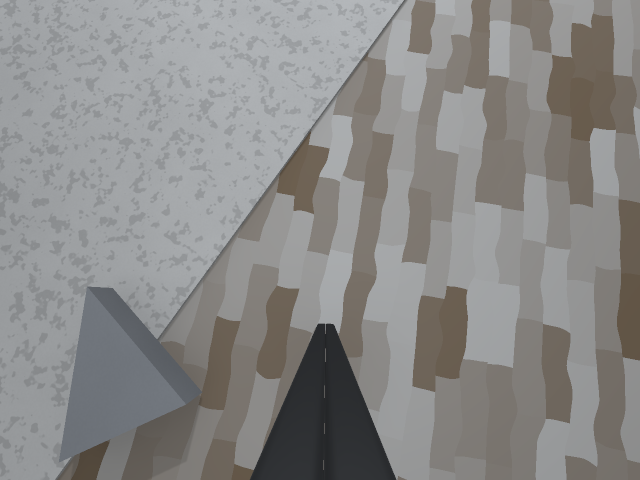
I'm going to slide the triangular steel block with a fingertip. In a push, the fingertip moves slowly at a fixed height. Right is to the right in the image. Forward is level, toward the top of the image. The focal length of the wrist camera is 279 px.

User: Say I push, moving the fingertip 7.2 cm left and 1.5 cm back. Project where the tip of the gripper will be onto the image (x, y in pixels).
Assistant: [146, 371]

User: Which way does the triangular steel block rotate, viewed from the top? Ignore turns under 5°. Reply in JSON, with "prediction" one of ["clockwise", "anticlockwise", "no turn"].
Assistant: {"prediction": "clockwise"}
